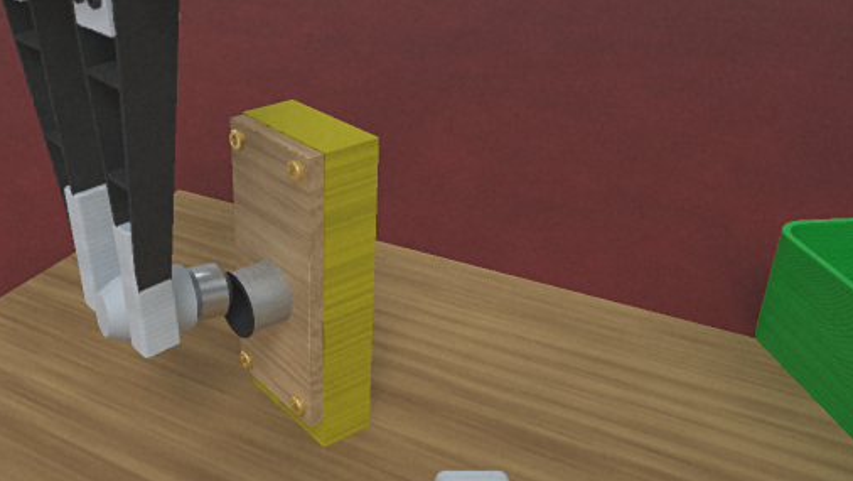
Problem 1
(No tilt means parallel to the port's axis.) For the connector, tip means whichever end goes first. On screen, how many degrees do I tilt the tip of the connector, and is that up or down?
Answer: 7°, up
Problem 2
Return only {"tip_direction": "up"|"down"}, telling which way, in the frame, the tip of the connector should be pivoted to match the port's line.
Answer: {"tip_direction": "up"}
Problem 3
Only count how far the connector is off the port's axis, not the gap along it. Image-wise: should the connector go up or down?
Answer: Down
